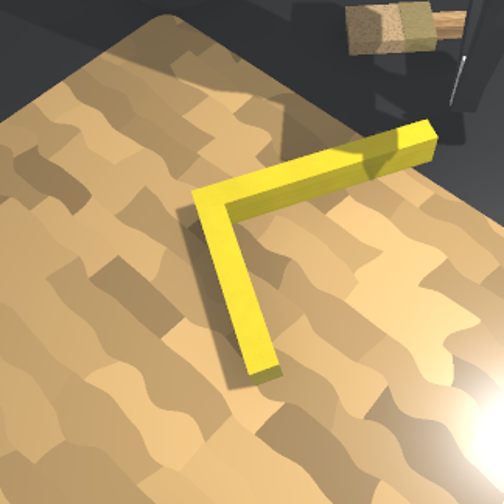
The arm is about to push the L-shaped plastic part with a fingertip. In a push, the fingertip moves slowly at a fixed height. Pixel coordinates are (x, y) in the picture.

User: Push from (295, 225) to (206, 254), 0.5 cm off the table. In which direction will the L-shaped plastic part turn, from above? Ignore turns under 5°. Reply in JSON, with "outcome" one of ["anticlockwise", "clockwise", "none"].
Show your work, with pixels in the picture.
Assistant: In the picture, it goes mostly left.
The center of mass is at (288, 218). Projected to the push's height, it's at (289, 224).
The push's line passes through the center of mass.
Pushing left, through the center of mass, slides it with almost no turn.
Answer: {"outcome": "none"}
